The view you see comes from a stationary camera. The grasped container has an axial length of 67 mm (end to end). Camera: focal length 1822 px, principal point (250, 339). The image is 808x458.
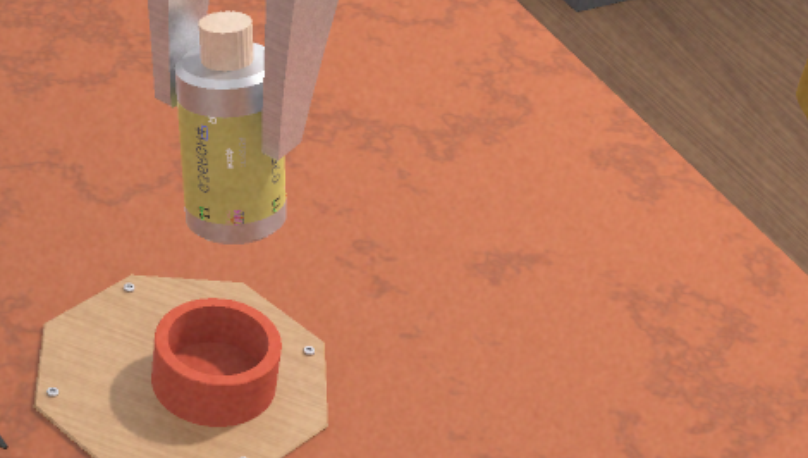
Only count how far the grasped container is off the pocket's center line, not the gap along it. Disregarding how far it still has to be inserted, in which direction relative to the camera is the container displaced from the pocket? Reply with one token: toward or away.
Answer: toward
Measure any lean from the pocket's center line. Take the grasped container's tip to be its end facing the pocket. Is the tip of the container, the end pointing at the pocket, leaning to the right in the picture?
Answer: Yes
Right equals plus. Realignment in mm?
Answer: -1.7 mm
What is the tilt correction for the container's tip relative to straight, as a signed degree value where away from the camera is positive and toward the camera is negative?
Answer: +9°
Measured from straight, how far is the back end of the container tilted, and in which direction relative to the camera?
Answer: 9°, away from the camera
